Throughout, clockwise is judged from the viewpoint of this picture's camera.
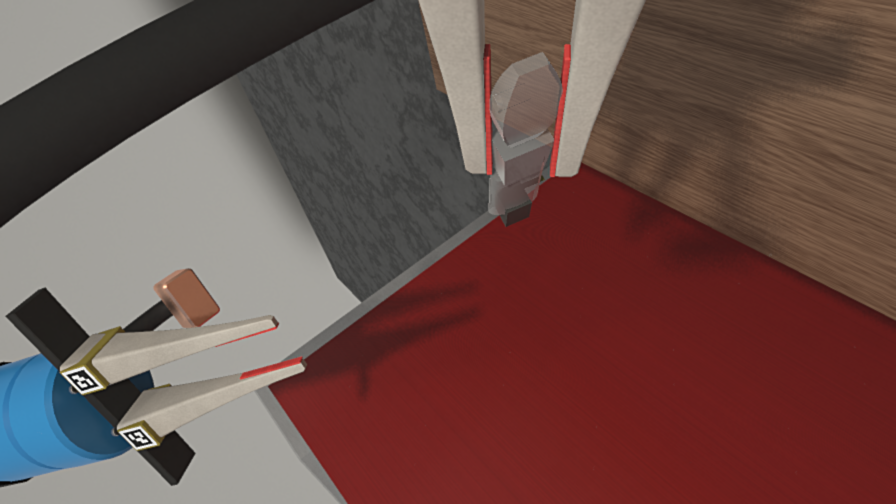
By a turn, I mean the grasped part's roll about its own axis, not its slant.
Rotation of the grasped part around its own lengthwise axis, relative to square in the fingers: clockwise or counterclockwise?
Counterclockwise
